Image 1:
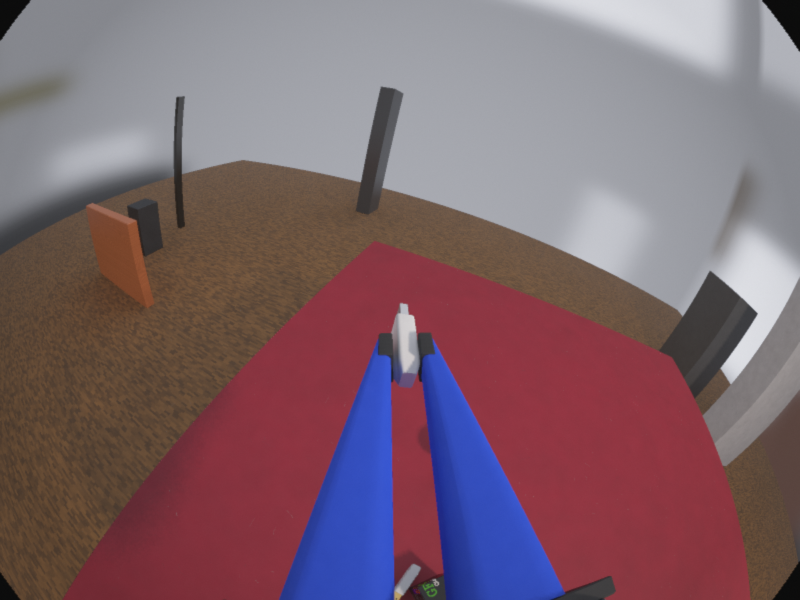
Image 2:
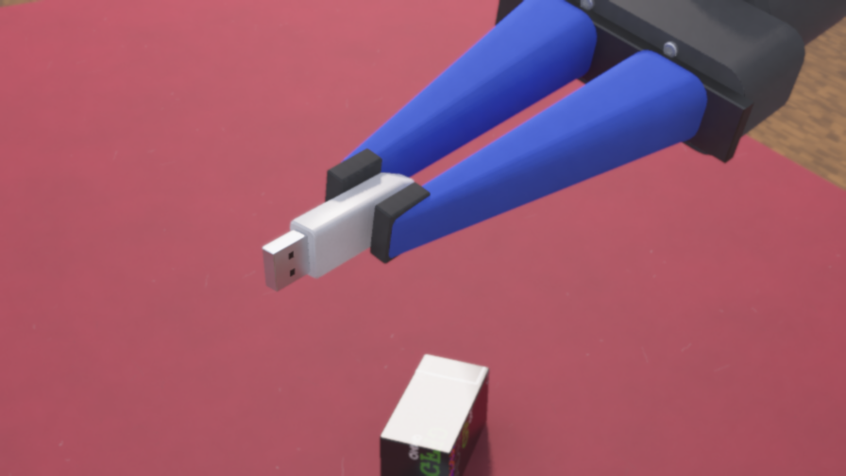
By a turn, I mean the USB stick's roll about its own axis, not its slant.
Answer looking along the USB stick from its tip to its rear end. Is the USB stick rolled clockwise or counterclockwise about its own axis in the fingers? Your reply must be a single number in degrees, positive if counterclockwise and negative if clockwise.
12
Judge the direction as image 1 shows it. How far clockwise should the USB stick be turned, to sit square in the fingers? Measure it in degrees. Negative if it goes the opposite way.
-12
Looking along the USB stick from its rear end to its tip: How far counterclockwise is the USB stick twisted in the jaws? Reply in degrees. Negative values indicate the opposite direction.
-12
